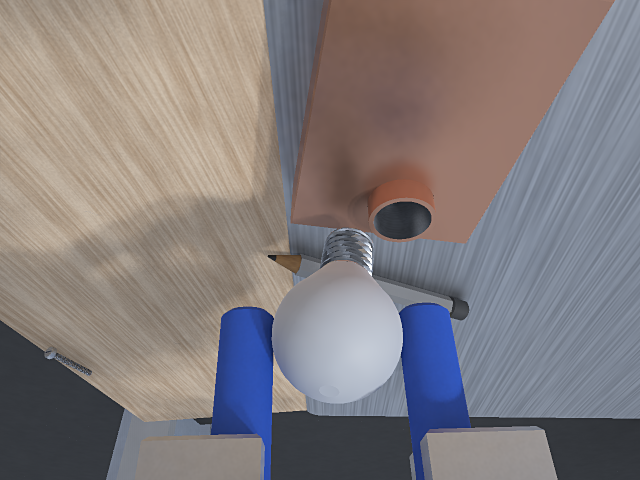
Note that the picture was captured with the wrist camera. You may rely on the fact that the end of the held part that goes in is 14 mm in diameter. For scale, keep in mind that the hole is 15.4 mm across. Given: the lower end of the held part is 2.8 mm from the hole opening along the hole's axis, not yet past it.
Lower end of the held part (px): [349, 245]
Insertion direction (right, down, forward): [0.02, -0.78, 0.63]
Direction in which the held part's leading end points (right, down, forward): [0.13, -0.64, 0.75]
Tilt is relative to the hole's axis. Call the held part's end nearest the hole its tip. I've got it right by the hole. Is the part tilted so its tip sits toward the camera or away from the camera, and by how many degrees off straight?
Tip away from the camera, 11°
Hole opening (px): [402, 221]
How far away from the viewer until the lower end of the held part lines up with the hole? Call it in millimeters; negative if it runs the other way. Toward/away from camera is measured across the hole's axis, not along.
-5.4
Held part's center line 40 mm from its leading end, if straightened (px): [353, 383]
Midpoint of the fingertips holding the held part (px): [335, 312]
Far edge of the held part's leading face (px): [351, 263]
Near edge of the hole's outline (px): [402, 201]
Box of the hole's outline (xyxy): [373, 201, 431, 239]
